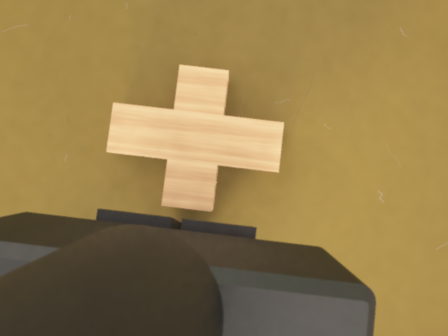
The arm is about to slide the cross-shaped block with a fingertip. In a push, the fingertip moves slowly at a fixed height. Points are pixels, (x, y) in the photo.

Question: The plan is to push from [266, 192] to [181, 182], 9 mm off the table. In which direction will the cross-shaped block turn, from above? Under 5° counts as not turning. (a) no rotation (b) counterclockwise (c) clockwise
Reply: c

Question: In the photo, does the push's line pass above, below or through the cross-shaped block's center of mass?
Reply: Below it

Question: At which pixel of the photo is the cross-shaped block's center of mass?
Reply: [196, 138]

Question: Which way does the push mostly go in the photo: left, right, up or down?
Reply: left
